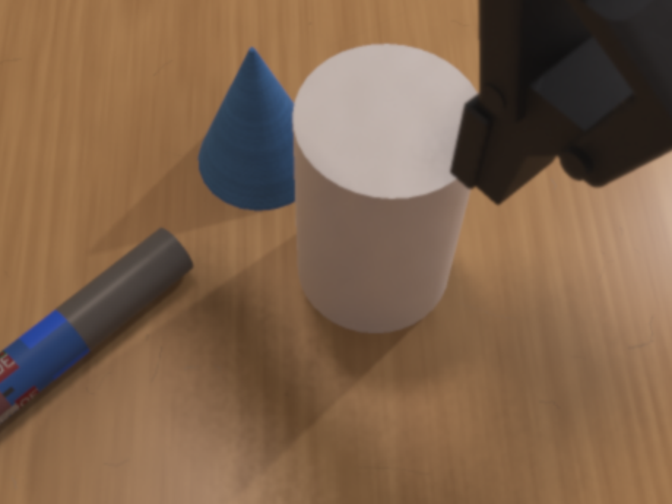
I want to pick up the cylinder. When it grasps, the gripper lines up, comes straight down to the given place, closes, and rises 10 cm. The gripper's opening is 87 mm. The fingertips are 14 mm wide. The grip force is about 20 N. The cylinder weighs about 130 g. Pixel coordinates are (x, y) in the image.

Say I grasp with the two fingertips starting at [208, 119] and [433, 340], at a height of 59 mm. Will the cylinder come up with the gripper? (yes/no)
no
